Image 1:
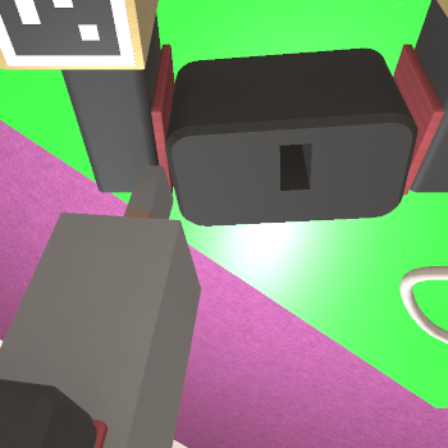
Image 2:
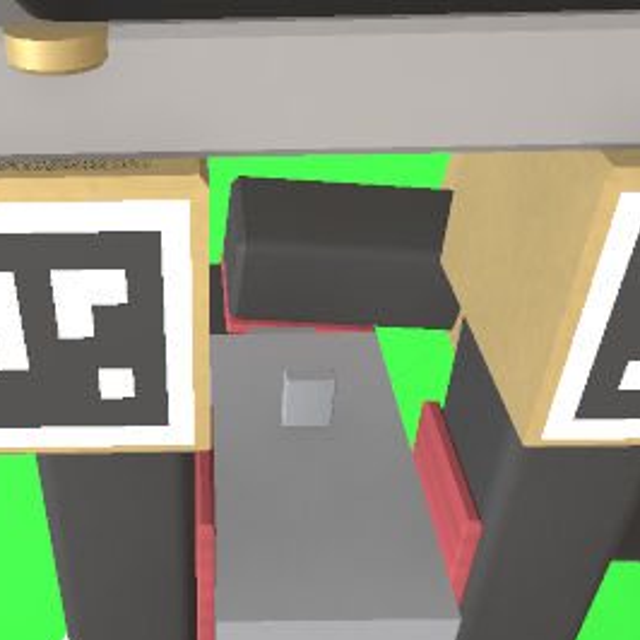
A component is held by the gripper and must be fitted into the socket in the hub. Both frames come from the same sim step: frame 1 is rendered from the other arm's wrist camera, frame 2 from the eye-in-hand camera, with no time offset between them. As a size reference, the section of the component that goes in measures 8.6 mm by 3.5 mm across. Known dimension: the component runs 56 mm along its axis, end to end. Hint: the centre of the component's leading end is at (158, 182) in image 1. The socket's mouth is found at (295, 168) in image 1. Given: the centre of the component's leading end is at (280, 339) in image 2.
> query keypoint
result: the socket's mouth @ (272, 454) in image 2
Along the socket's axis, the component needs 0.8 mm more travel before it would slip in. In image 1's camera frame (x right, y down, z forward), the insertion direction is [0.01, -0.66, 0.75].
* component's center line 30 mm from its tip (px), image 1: (97, 389)
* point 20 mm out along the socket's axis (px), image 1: (313, 281)
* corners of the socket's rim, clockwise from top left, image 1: (279, 145), (312, 143), (310, 189), (280, 190)
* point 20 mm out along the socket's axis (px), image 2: (296, 559)
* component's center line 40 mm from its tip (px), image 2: (310, 552)
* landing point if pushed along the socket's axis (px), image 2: (279, 335)
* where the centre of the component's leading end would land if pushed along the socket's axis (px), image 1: (159, 178)
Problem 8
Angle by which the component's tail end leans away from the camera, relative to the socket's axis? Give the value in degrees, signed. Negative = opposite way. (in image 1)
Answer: 7
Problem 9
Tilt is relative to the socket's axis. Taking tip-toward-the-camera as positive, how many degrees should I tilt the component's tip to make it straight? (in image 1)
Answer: -7 degrees
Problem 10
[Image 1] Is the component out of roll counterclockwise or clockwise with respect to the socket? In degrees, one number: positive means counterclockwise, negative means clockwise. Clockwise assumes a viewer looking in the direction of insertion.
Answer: 0
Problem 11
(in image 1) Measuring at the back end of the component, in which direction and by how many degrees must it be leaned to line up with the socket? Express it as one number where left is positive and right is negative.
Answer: -8°
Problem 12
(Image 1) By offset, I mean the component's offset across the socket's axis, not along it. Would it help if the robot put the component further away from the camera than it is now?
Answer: No
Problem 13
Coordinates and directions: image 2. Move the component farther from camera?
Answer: Yes
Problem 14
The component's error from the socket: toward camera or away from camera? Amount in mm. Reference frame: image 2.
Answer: Toward camera, 21.0 mm.
